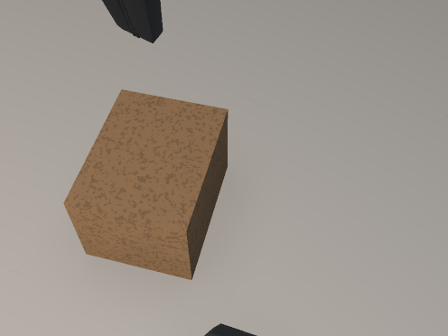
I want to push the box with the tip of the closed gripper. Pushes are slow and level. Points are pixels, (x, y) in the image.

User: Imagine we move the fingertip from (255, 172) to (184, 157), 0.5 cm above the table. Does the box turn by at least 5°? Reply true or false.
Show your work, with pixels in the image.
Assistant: In the image, it goes mostly left.
The center of mass is at (155, 182). Projected to the push's height, it's at (159, 203).
The push's line passes above the center of mass.
Pushing left, above the center of mass, turns it counterclockwise.
Answer: true
